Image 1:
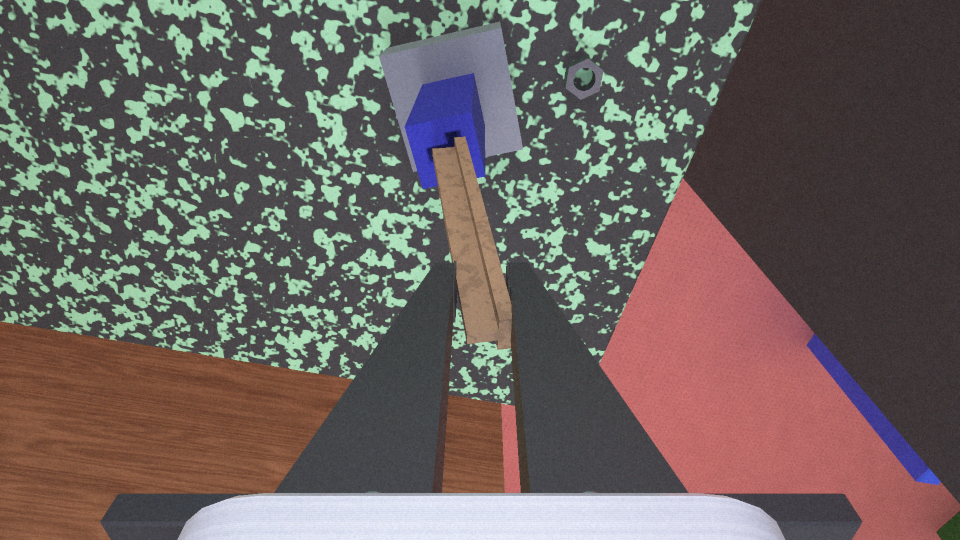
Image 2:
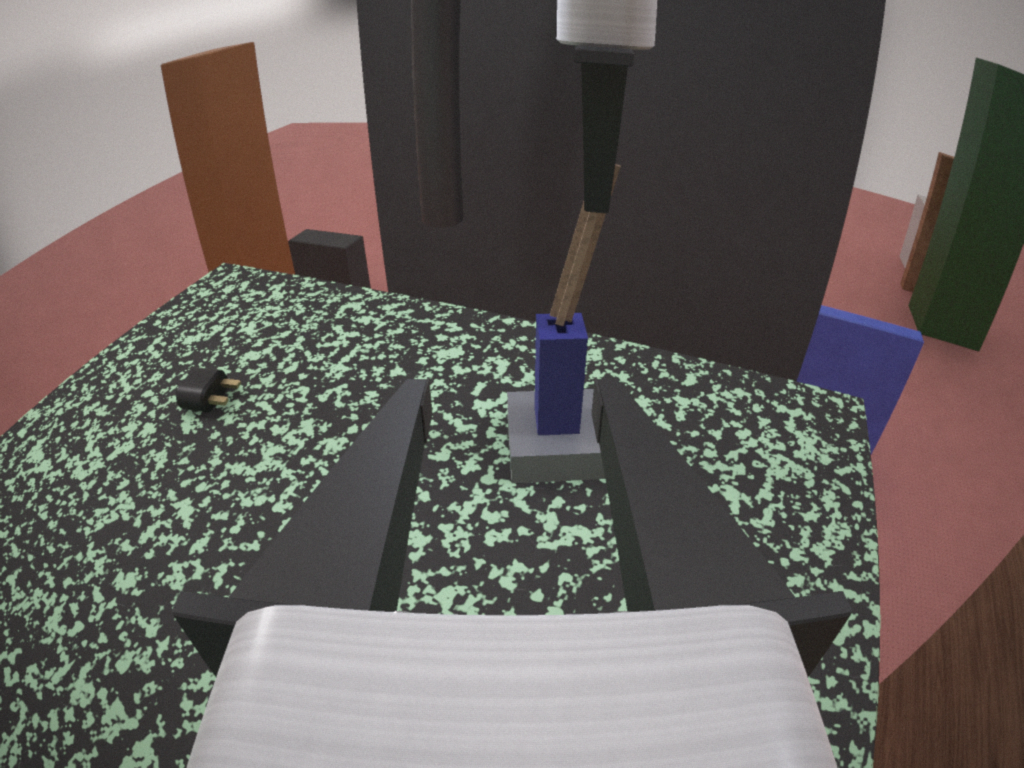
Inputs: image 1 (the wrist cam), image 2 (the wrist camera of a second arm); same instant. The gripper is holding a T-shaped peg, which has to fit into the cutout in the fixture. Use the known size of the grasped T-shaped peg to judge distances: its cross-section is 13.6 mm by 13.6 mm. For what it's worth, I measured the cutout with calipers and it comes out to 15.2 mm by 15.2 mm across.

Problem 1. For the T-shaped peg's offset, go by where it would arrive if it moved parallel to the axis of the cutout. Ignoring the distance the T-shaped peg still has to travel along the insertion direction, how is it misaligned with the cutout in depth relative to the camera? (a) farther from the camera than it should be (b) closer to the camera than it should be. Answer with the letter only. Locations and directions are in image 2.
a
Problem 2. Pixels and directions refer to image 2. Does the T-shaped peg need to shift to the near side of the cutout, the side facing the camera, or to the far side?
near
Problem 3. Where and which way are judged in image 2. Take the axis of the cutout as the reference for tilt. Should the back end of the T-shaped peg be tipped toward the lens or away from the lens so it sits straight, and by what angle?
Toward the lens, 9°
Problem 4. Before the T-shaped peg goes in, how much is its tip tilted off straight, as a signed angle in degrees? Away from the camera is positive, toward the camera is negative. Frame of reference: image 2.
-9°
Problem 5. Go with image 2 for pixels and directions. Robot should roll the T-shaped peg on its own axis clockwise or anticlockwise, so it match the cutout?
anticlockwise
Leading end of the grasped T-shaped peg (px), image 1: (449,152)
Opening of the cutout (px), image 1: (446,152)
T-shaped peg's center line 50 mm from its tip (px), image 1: (466,230)
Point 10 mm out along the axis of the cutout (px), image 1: (444,160)
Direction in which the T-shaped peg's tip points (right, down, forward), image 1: [-0.16, -0.69, 0.70]
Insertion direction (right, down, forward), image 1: [0.00, -0.52, 0.85]
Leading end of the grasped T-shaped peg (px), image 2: (560,320)
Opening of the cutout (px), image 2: (561,325)
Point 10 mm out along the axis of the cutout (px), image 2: (562,311)
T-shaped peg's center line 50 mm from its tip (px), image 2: (584,242)
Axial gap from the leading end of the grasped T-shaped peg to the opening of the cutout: 2.8 mm
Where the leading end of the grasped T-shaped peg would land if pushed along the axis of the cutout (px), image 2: (560,324)
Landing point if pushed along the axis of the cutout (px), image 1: (449,150)
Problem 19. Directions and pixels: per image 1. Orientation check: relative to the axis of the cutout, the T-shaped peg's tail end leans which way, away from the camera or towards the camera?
Away
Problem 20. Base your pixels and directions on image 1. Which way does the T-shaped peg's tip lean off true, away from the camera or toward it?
Toward
